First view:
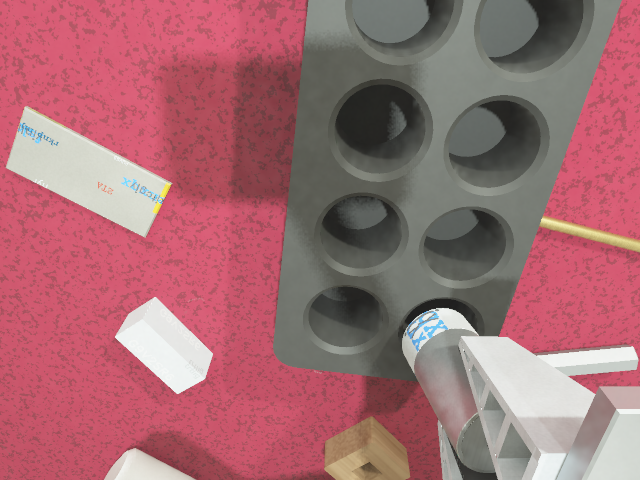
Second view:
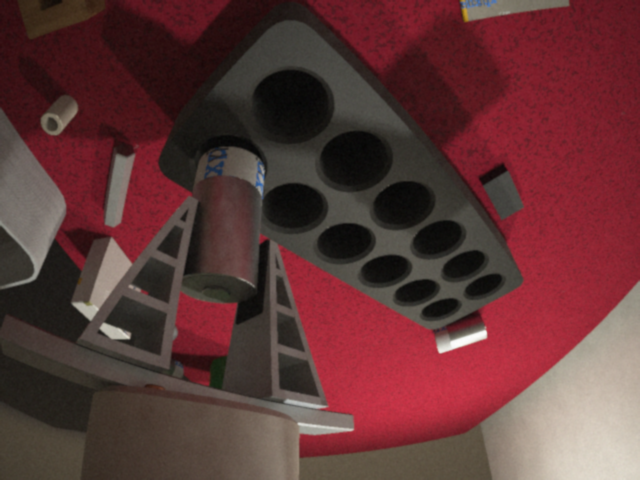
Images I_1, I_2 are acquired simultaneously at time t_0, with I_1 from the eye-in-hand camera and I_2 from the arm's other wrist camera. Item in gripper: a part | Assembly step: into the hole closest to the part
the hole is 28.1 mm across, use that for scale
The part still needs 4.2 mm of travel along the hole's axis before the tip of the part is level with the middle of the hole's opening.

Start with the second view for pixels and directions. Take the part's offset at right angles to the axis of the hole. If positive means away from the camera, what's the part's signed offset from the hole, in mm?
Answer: -2 mm
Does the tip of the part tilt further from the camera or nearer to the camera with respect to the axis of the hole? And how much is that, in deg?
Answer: nearer, 12.2 degrees
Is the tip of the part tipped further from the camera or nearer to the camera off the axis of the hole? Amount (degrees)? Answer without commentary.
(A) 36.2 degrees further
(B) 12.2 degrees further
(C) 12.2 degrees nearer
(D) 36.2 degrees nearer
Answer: C
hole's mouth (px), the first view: (441, 332)
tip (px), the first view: (435, 338)
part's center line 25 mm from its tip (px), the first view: (464, 381)
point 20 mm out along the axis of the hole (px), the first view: (451, 369)
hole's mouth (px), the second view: (228, 167)
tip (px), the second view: (231, 169)
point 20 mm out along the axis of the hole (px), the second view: (222, 200)
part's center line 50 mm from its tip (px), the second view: (216, 290)
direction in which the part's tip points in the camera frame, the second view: [-0.03, -0.87, 0.49]
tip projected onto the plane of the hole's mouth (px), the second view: (232, 162)
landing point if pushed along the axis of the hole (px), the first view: (433, 331)
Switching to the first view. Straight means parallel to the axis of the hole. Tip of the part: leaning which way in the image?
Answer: Left
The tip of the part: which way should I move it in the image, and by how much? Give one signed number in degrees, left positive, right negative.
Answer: -12.1°
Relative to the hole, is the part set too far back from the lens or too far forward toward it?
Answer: Too far forward toward the lens, 1 mm.
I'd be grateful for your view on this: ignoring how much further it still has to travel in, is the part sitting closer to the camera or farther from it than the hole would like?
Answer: closer
